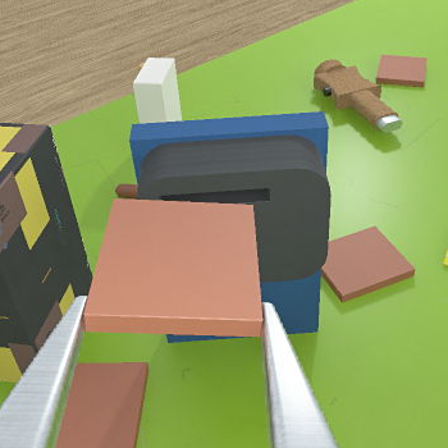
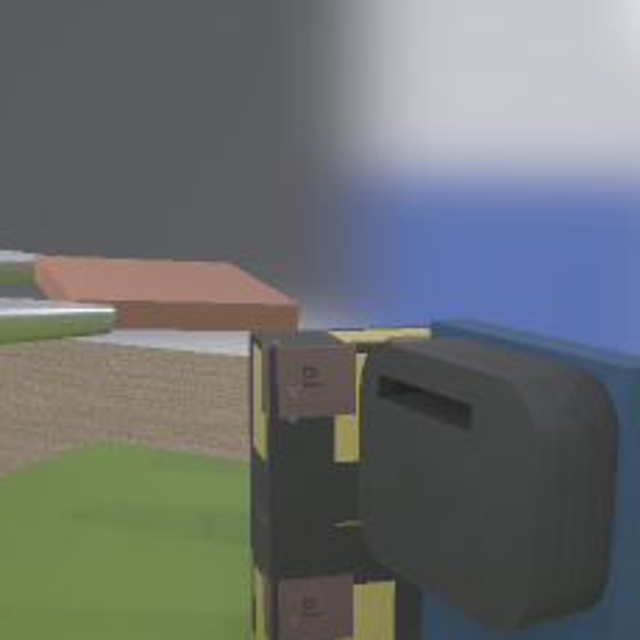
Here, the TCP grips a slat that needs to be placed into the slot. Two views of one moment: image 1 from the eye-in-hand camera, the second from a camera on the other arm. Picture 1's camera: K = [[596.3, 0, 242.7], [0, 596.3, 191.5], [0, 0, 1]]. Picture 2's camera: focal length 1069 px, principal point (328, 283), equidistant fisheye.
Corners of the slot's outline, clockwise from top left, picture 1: (158, 196), (269, 188), (269, 201), (160, 208)
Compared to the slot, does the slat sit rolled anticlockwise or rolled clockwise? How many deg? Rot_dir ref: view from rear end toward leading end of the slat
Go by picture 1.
7 deg clockwise
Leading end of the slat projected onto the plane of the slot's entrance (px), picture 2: (405, 287)
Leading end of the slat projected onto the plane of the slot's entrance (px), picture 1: (186, 140)
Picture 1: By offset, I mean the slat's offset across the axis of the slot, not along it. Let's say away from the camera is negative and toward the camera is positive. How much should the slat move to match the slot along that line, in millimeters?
-20.8 mm
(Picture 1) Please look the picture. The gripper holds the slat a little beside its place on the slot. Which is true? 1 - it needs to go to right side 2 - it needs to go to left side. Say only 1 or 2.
1
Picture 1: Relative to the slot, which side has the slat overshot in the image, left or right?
Left
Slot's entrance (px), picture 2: (421, 401)
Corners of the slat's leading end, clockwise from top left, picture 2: (230, 263), (301, 304), (297, 332), (228, 286)
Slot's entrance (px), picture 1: (214, 198)
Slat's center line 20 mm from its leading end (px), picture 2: (156, 292)
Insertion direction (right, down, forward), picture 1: [-0.06, -0.61, 0.79]
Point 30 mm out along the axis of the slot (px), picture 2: (278, 418)
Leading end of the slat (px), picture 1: (183, 209)
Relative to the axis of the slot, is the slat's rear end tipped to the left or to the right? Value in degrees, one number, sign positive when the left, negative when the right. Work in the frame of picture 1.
+1
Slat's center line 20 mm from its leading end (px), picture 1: (179, 262)
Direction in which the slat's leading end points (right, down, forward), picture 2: [0.89, 0.03, 0.45]
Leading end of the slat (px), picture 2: (261, 295)
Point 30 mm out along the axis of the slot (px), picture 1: (216, 269)
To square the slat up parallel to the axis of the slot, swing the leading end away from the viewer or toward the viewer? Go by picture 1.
Toward
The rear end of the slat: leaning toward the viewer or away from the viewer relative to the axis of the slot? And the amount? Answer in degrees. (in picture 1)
4 deg toward
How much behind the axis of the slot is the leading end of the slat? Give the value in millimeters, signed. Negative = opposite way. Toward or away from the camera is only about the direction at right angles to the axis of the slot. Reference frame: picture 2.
+2.1
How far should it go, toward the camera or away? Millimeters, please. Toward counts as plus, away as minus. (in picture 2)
+2.1 mm
